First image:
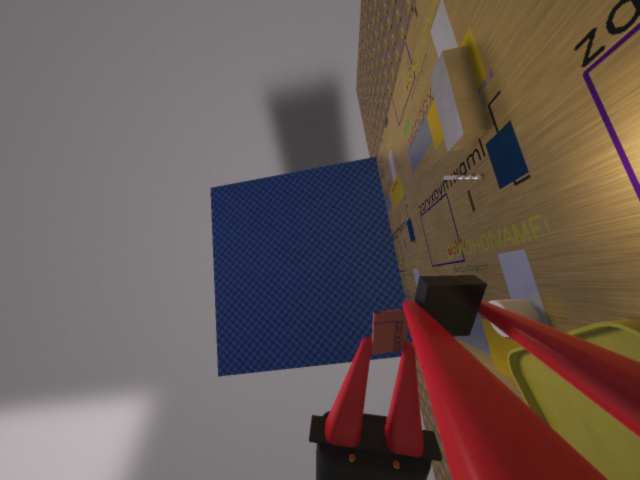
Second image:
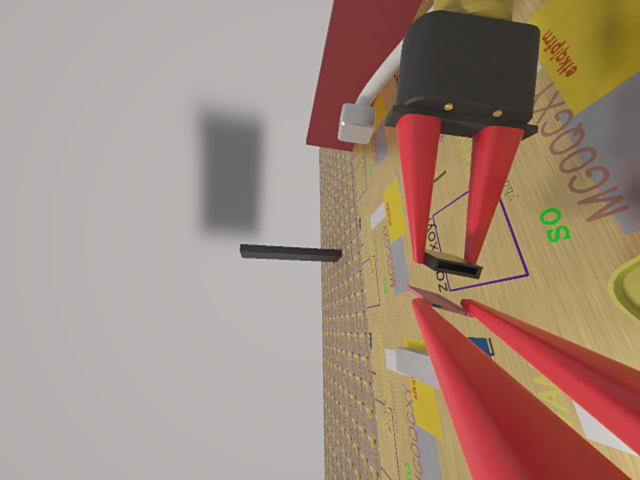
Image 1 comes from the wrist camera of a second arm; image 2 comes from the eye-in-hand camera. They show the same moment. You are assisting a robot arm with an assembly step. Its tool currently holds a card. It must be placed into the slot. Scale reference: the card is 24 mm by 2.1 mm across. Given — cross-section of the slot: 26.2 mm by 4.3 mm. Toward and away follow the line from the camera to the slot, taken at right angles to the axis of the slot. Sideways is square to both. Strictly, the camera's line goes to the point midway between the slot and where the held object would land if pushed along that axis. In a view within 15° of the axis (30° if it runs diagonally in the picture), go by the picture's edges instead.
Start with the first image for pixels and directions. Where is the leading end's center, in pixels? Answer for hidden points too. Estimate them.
(391, 310)

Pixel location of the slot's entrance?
(438, 330)

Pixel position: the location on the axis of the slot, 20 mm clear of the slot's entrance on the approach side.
(431, 356)

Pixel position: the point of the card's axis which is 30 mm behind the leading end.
(388, 349)

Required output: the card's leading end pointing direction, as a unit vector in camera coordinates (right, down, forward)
[-0.03, -0.96, -0.28]

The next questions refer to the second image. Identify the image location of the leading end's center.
(421, 290)

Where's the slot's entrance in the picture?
(458, 268)

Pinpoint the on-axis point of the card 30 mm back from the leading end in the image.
(450, 308)

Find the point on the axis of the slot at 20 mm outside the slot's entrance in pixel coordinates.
(480, 279)

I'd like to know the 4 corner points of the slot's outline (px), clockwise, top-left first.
(440, 261), (478, 269), (476, 275), (438, 268)

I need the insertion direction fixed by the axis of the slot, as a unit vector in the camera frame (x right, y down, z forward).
[0.00, -0.18, 0.98]

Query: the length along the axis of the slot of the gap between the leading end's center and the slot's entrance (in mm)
0.6 mm

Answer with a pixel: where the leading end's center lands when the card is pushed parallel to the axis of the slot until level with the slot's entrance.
(420, 290)

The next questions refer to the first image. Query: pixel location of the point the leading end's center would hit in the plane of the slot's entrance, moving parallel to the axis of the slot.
(391, 310)

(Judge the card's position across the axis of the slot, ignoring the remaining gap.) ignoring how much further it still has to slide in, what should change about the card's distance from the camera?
make it closer

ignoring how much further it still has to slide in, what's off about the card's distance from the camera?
it's too far

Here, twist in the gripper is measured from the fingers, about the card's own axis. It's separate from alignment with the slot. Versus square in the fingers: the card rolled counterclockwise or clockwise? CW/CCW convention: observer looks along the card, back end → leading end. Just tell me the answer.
clockwise

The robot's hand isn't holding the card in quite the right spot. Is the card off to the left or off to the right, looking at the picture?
It's off to the left.

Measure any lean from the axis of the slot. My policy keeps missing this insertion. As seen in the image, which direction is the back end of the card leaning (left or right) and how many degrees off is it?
Right, 5 degrees
